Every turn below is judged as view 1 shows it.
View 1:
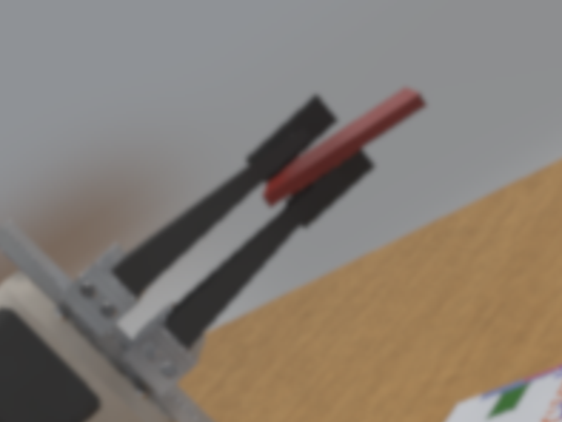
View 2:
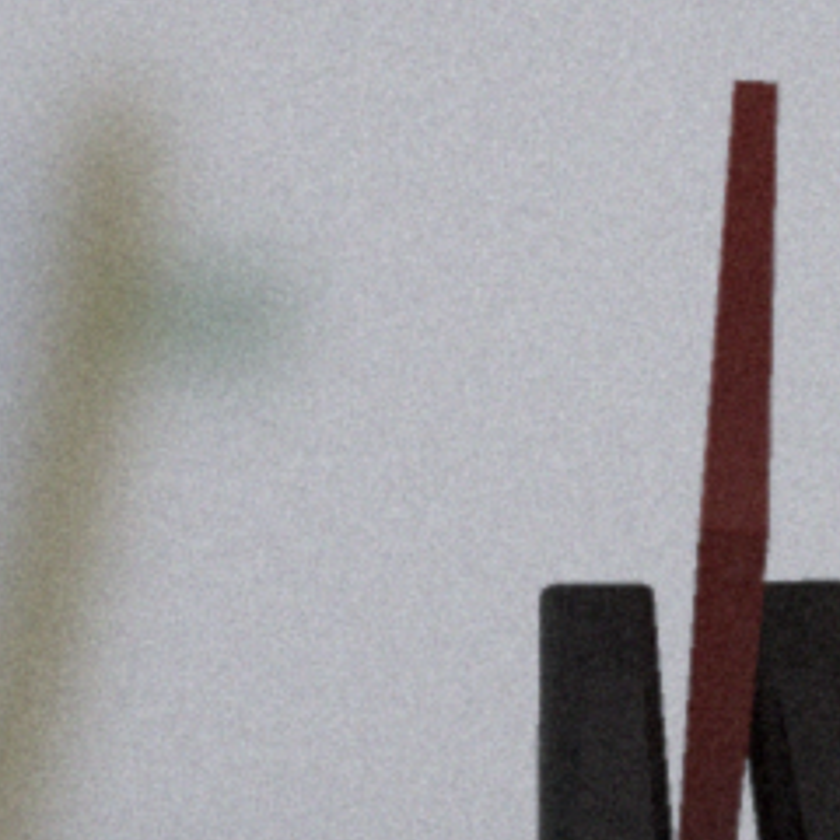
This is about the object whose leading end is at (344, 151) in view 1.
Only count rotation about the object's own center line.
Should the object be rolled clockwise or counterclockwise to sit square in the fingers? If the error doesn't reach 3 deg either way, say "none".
Counterclockwise
